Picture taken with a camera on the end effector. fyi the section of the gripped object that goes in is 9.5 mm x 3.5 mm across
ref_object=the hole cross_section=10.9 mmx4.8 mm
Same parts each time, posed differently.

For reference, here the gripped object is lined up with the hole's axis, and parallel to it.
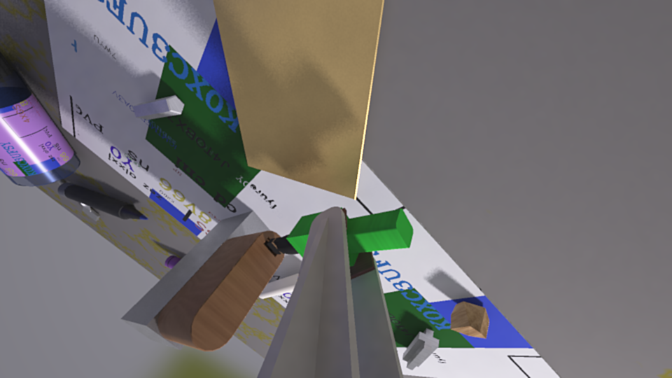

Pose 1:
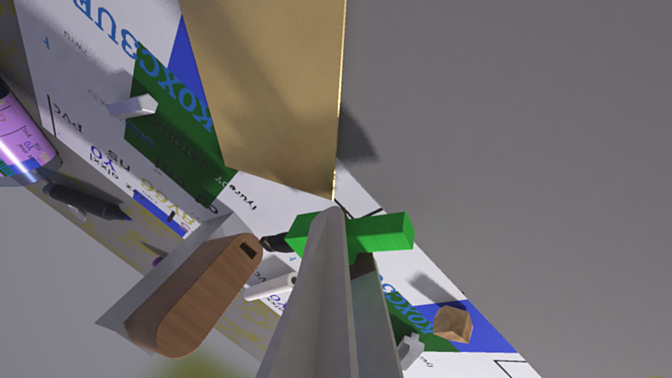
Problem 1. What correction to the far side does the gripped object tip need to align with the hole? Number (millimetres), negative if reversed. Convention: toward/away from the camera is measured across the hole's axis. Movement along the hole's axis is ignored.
-4.5

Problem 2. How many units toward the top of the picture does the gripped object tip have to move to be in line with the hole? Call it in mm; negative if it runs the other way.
-1.4

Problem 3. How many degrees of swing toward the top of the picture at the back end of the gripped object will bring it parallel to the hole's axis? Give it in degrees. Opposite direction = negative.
2.2

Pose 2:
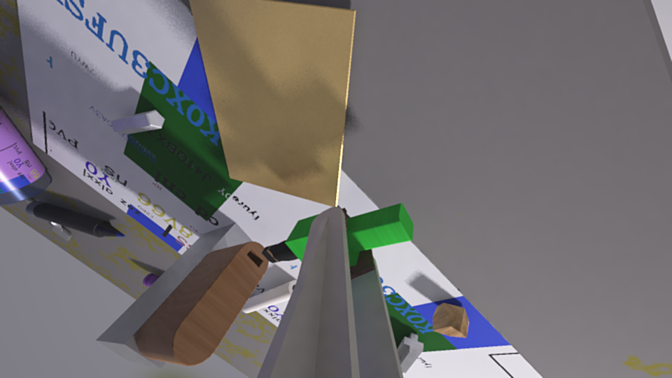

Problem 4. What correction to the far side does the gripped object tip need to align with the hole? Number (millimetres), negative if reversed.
0.2

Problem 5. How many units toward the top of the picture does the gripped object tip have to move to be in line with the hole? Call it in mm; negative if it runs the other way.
0.1

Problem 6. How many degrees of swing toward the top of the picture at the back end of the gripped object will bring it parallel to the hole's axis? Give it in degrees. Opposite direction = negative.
-1.6

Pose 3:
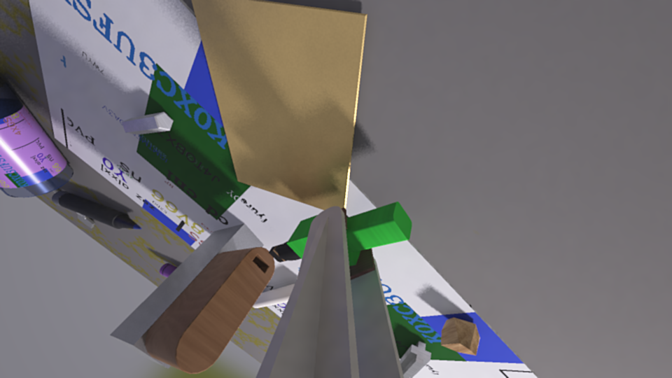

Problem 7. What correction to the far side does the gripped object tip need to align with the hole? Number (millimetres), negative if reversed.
-3.8

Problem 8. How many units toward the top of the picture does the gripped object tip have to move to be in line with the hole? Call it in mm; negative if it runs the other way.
-3.9

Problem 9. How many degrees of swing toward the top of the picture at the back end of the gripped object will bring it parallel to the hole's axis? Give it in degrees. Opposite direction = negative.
-5.4

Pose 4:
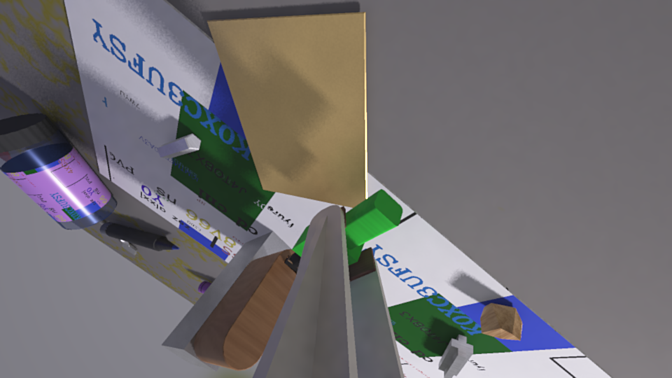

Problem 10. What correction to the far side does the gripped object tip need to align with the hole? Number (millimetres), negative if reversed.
1.8

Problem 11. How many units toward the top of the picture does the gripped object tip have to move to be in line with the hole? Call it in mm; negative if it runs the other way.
0.2

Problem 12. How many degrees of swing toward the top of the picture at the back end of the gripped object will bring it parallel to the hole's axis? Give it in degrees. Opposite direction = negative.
-8.4

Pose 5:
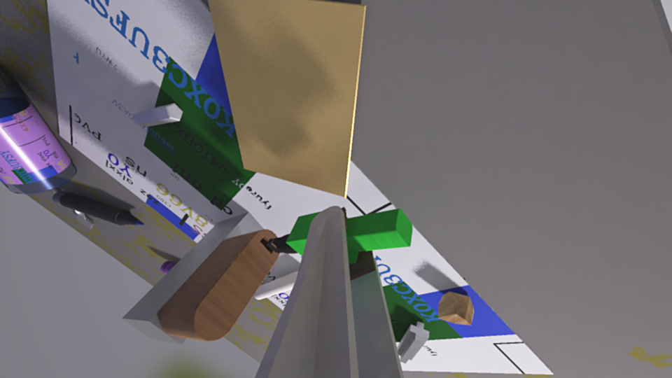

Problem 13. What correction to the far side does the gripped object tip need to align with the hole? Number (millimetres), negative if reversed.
4.4

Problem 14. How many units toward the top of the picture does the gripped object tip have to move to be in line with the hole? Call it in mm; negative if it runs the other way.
1.6

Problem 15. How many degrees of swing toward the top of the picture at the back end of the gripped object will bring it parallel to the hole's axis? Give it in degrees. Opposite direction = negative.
1.8

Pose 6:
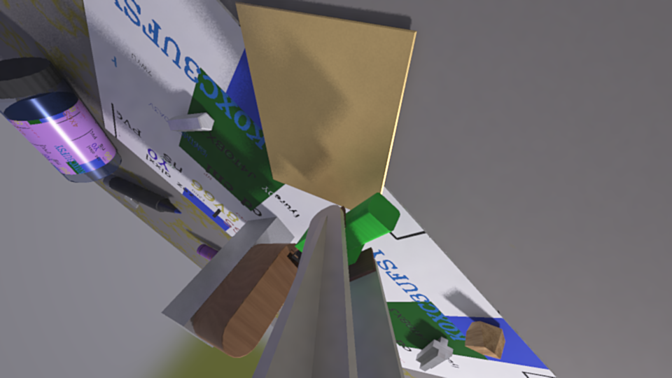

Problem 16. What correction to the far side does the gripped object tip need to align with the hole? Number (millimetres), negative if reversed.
-1.5

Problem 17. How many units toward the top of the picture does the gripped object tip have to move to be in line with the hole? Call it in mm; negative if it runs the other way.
0.5

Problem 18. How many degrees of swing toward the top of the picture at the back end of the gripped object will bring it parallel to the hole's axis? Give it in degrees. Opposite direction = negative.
-13.2

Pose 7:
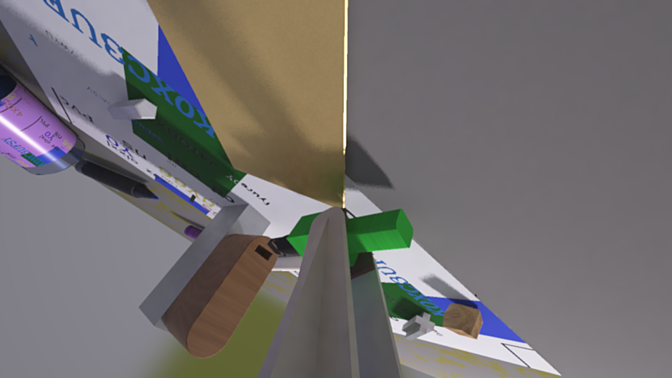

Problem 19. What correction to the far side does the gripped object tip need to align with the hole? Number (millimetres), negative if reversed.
-2.0

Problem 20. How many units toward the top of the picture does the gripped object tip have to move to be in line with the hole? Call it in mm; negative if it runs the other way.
-3.5

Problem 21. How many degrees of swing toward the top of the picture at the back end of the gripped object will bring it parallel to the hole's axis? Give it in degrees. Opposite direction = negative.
-9.2
